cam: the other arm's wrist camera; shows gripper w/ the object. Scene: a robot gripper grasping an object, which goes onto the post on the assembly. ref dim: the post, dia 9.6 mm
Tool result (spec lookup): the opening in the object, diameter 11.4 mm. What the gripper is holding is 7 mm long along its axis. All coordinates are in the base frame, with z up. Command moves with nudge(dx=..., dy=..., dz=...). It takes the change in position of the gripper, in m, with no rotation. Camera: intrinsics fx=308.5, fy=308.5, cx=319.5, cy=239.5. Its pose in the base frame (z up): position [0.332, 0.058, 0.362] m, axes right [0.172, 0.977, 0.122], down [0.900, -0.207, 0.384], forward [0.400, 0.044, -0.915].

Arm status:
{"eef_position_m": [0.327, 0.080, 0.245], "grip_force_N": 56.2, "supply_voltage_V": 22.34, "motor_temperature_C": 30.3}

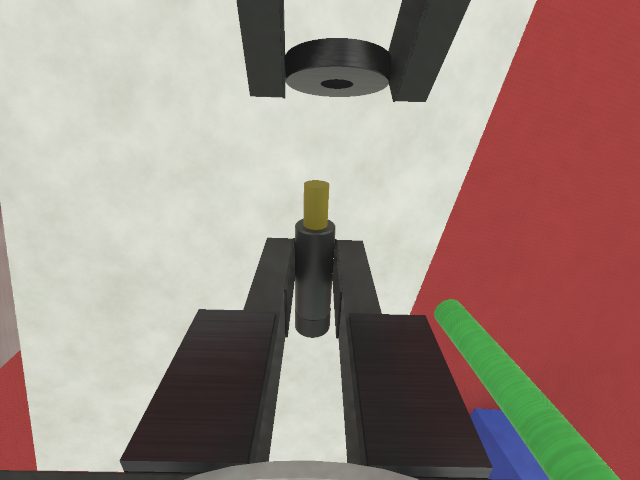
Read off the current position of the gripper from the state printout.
[0.327, 0.080, 0.245]
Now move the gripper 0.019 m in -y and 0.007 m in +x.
nudge(dx=0.007, dy=-0.019, dz=0.000)
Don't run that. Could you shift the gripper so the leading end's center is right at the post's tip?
nudge(dx=0.032, dy=-0.013, dz=0.005)
